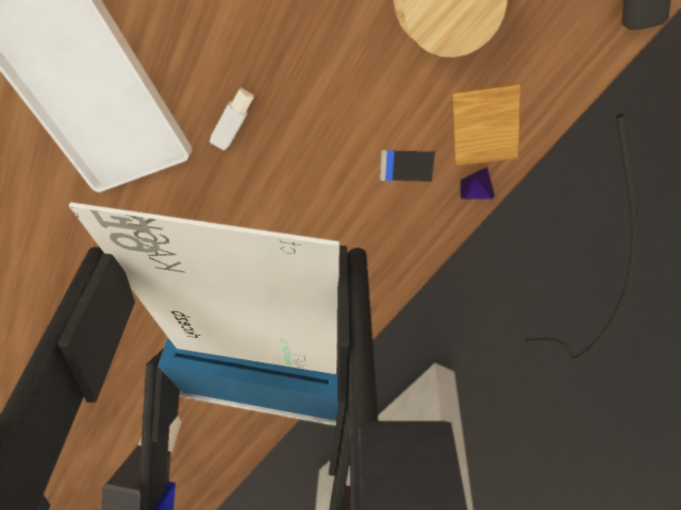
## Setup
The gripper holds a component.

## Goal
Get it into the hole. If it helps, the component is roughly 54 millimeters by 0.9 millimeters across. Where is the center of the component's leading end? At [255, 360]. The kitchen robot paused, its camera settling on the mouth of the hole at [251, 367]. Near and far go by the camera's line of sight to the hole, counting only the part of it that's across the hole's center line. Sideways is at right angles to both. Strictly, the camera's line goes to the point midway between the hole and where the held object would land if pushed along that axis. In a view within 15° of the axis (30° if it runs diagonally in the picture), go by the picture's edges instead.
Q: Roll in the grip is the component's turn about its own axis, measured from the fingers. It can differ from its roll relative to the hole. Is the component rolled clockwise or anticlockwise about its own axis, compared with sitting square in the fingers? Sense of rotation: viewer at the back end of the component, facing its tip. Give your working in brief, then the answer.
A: Across its tip, its midline runs from [181, 347] to [331, 372]
Square in the fingers, that would run from [178, 359] to [332, 360]
So it's rolled about 9° clockwise
So: Clockwise

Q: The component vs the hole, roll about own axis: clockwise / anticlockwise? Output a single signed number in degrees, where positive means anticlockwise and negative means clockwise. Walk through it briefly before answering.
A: Across its tip, its midline runs from [181, 347] to [331, 372]
Matched to the hole, that would run from [181, 346] to [331, 373]
So it's rolled about 1° anticlockwise
So: 1
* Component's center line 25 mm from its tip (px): [245, 333]
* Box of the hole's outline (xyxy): [177, 352, 326, 382]
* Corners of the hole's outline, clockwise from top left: [178, 352], [326, 379], [325, 382], [177, 356]
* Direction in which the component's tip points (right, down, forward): [-0.01, 0.48, 0.88]
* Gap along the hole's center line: 7.5 mm
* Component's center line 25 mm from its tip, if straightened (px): [245, 333]
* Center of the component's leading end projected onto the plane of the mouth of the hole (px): [258, 366]
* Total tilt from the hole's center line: 0°
